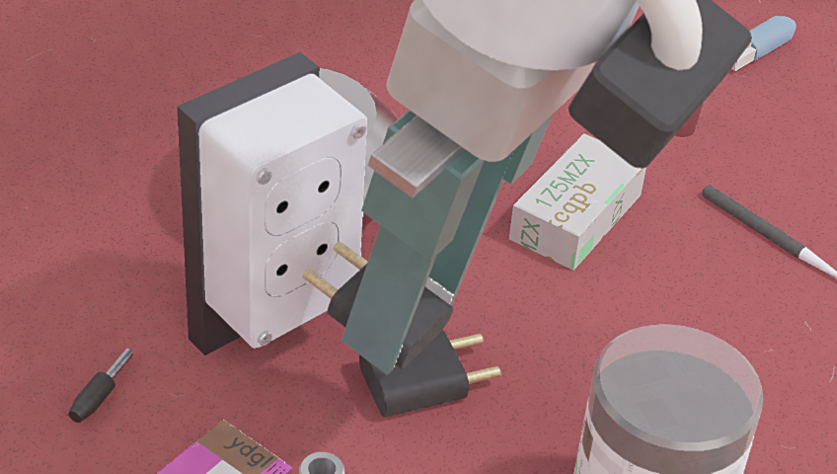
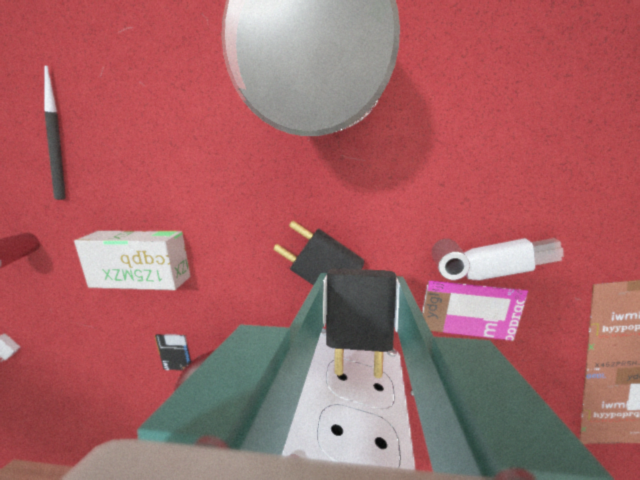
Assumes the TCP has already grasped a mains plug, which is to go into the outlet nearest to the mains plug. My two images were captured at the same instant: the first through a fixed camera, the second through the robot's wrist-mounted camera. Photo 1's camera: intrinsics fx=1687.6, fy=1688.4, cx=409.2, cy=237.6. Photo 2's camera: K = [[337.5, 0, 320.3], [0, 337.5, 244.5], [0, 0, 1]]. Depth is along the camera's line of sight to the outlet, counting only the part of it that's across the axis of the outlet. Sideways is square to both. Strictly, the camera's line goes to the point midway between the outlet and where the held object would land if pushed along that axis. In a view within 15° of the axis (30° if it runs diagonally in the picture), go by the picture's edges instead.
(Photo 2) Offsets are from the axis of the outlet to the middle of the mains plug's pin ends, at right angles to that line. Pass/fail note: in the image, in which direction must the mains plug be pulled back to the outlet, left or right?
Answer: Right
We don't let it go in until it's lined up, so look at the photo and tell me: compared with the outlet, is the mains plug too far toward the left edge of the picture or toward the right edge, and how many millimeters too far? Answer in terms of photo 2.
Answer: Toward the left edge, 2 mm
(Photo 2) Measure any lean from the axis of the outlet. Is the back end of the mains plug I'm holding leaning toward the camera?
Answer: No.
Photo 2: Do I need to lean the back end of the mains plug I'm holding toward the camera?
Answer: Yes.
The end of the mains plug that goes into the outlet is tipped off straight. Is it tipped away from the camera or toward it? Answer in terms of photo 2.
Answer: toward
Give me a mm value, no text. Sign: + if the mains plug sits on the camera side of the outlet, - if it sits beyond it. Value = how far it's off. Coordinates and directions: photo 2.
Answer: 5
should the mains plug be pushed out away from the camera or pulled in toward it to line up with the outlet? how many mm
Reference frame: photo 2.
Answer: pushed out away from the camera, 5 mm
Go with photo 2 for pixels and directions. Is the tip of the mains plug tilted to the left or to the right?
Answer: The tip is tilted to the right.
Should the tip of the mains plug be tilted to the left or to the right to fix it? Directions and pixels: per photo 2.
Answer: The tip should be tilted to the left.
